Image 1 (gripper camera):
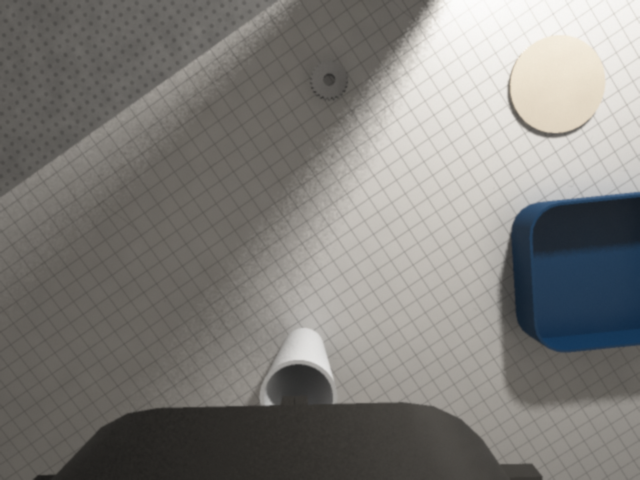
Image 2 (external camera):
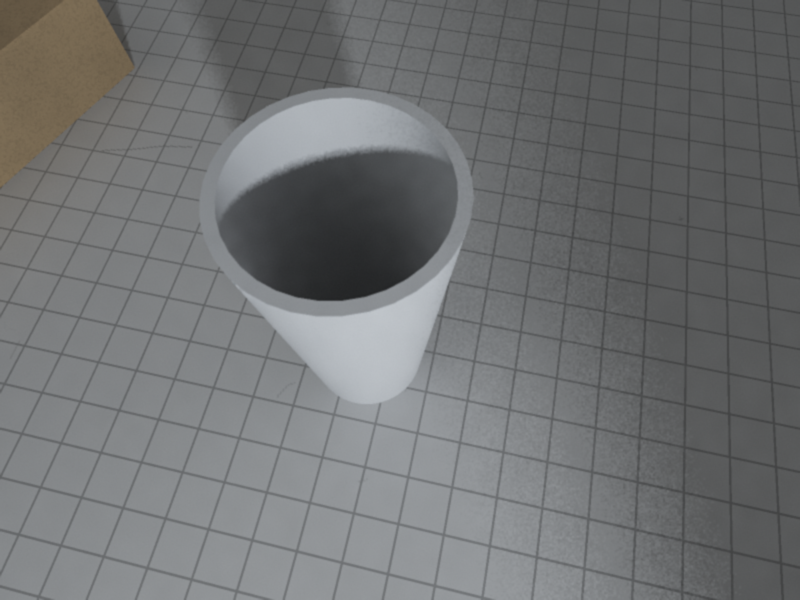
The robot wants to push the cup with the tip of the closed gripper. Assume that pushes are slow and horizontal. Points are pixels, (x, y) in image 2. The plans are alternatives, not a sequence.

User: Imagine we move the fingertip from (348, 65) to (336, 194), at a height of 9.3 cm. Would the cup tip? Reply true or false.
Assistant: true

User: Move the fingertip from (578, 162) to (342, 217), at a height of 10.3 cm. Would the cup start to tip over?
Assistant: Yes
